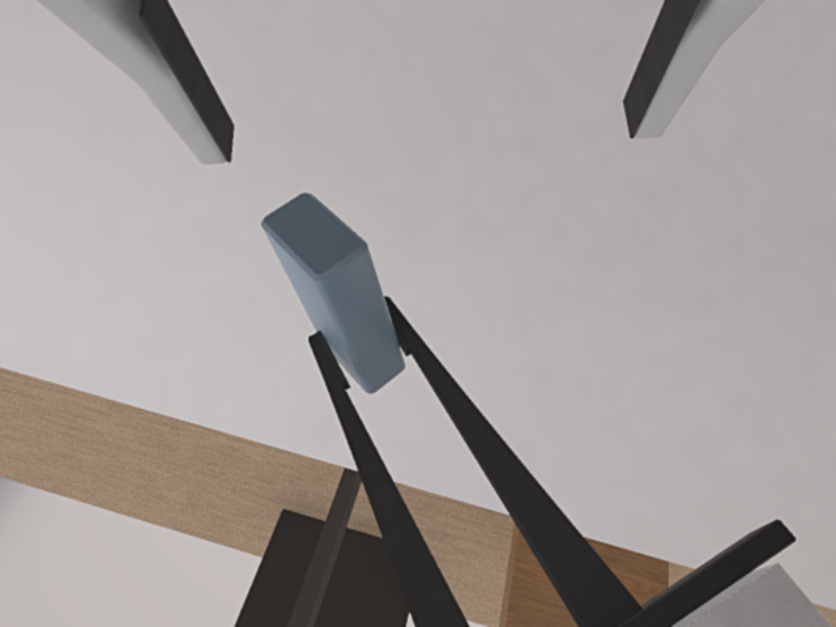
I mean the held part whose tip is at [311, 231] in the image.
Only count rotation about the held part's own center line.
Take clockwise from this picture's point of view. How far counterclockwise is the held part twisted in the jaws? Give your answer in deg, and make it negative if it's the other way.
11
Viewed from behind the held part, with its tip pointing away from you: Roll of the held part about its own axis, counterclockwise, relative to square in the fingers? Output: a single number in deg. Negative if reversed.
-11
